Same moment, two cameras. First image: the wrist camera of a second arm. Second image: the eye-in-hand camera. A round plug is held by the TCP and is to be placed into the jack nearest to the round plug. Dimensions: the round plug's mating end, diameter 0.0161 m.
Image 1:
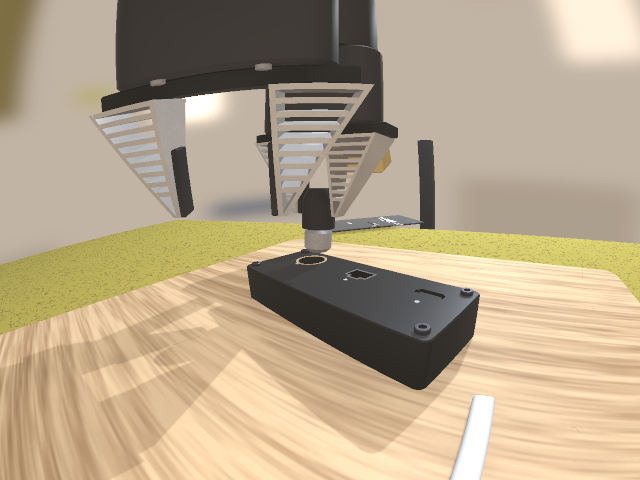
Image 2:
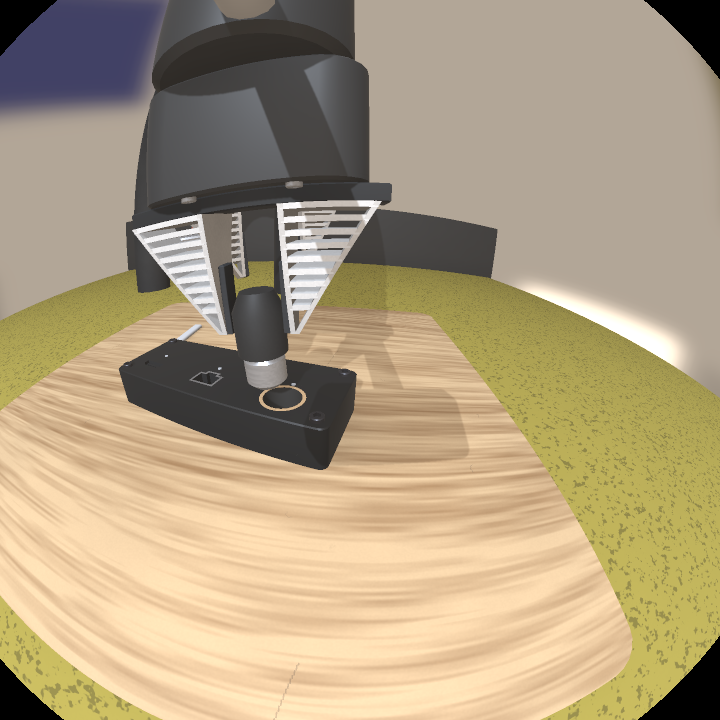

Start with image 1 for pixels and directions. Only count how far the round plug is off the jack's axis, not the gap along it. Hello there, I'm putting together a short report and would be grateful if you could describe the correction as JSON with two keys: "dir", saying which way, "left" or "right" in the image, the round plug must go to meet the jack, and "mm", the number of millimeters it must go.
{"dir": "left", "mm": 4.4}
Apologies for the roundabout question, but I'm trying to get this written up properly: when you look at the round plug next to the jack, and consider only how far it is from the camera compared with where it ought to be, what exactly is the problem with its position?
It's too close to the camera
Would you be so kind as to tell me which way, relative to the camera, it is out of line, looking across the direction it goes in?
Toward the camera
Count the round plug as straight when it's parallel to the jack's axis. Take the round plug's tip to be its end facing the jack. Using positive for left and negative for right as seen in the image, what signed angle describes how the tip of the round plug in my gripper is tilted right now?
4°
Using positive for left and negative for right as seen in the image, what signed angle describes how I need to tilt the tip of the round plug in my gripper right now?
-4°
